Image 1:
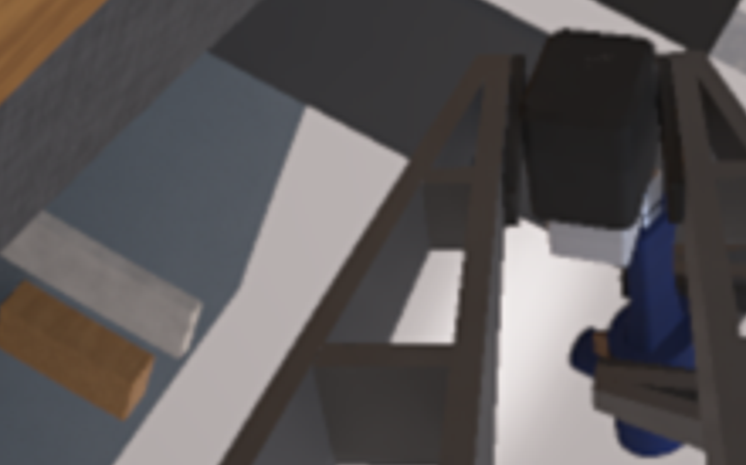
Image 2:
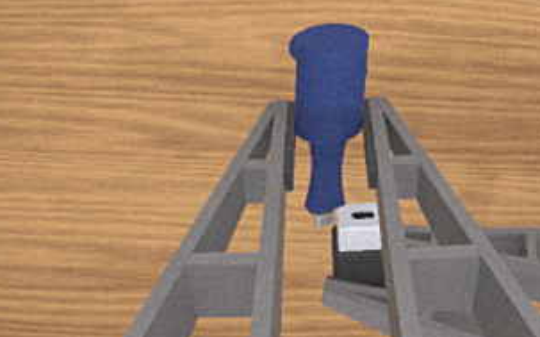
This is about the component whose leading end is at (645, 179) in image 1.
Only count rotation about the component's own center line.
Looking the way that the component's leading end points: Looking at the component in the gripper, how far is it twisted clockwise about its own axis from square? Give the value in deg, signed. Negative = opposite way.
-25.1
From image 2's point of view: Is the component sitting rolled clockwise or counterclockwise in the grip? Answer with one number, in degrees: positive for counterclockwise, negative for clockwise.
25.1
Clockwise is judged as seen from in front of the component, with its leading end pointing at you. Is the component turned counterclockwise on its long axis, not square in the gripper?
no
